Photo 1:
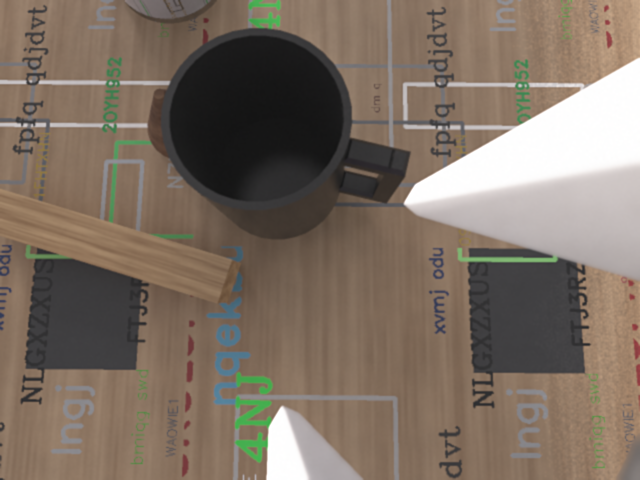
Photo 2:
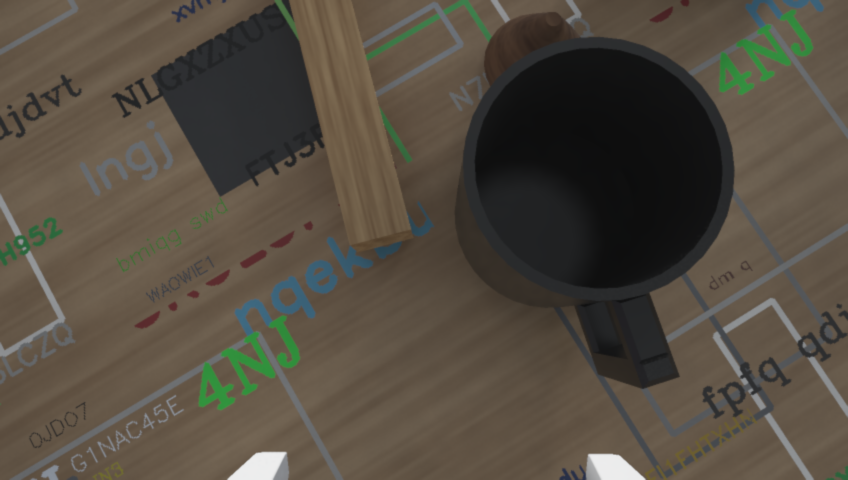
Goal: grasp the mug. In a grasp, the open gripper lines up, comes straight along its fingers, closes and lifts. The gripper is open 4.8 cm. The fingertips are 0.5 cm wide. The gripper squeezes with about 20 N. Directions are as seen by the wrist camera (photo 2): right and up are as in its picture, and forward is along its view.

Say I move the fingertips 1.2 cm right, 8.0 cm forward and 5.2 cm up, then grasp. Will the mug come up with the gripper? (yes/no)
no
